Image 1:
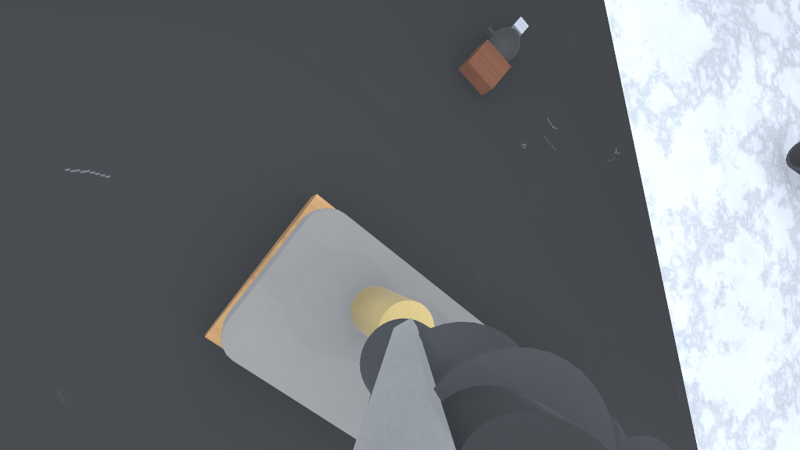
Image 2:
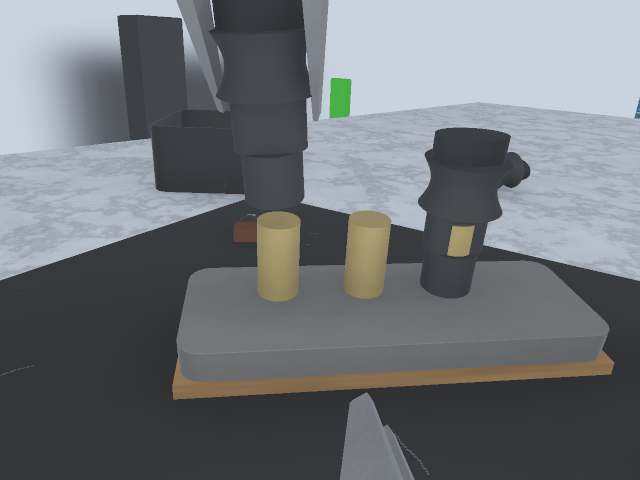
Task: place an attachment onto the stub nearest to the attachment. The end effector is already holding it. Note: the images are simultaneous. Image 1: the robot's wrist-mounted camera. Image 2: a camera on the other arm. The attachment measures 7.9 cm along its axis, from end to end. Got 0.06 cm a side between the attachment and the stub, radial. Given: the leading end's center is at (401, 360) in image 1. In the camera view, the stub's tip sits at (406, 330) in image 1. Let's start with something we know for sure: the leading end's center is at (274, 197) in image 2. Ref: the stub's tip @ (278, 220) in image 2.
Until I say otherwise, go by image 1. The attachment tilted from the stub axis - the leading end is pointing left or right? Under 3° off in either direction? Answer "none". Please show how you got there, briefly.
Leading end at (401, 360)
50 mm back along its center line: (469, 427)
If it were straight, that would be at (487, 431)
The difference has a component of 17.0 px left
At about 4.6 px/mm, that's 17.0 / 4.6 = 3.7 mm
Its back end leans asin(3.7 / 50) = 4° that way, so its leading end points right
So: right

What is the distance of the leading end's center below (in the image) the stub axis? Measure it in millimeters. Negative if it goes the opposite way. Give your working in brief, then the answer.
Leading end at (401, 360), stub at (406, 330)
Gap along the axis ≈ 14.5 mm
Pushed straight on, it lands at (386, 348)
Its miss has a component of 16.6 px down in the image
Scale that way ≈ 3.05 px/mm
Offset = 16.6 / 3.05 = 5.4 mm
So: 5.4

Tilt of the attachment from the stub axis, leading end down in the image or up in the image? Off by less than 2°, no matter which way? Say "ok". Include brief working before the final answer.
Leading end at (401, 360)
50 mm back along its center line: (469, 427)
If it were straight, that would be at (487, 431)
The difference has a component of 5.6 px up in the image
At about 5.1 px/mm, that's 5.6 / 5.1 = 1.1 mm
Its back end leans asin(1.1 / 50) = 1° that way, so its leading end points down in the image
So: ok

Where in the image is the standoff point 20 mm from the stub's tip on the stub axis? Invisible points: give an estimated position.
(430, 345)

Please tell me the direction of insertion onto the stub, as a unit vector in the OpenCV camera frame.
[-0.33, -0.01, 0.94]

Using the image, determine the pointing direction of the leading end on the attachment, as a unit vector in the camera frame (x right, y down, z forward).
[-0.26, 0.02, 0.96]

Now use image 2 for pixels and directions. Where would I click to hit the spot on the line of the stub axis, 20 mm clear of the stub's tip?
(279, 178)

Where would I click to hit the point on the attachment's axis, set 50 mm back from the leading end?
(266, 76)

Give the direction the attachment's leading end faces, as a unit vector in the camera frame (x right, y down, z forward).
[0.02, 0.87, 0.48]

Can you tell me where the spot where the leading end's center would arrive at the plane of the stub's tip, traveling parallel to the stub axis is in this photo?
(274, 228)
